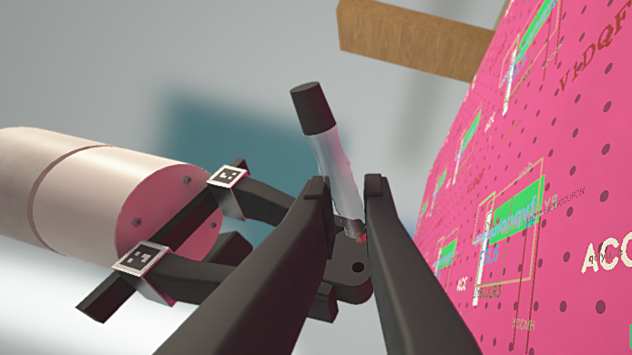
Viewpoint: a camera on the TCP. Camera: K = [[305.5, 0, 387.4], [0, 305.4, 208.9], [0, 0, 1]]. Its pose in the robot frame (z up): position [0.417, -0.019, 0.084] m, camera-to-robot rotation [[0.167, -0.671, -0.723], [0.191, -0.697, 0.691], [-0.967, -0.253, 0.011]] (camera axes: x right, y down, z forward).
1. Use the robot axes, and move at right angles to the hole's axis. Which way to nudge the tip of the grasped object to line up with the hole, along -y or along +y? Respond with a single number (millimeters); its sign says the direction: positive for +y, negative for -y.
+3
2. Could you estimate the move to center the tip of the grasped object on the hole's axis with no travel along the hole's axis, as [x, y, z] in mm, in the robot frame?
[-0.8, 3.2, 4.2]
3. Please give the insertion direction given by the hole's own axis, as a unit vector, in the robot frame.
[-0.98, 0.00, -0.18]
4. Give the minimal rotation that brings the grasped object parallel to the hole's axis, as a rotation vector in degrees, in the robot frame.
[1, 14, -6]
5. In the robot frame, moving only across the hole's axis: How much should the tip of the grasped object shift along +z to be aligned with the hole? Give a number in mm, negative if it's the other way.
+4
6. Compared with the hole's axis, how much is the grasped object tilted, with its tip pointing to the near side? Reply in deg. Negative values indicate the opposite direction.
+11
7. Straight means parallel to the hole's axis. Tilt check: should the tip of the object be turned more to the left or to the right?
left
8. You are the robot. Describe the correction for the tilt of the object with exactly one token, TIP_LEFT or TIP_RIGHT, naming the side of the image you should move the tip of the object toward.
TIP_LEFT
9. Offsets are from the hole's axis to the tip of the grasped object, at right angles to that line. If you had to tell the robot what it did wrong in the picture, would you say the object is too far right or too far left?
I'd say it's too far right.
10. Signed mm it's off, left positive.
-3 mm
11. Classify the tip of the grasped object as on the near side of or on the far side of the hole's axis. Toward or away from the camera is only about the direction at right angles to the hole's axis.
near side
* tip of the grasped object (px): (361, 238)
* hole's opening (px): (358, 267)
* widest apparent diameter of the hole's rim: 13 px
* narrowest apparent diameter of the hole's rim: 10 px
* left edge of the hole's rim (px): (351, 268)
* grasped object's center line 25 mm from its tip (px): (341, 186)
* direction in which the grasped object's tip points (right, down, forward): [0.23, 0.79, 0.57]
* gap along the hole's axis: 26 mm
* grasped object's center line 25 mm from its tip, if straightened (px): (356, 191)
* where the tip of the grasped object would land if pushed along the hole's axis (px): (365, 274)
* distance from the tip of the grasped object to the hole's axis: 5 mm
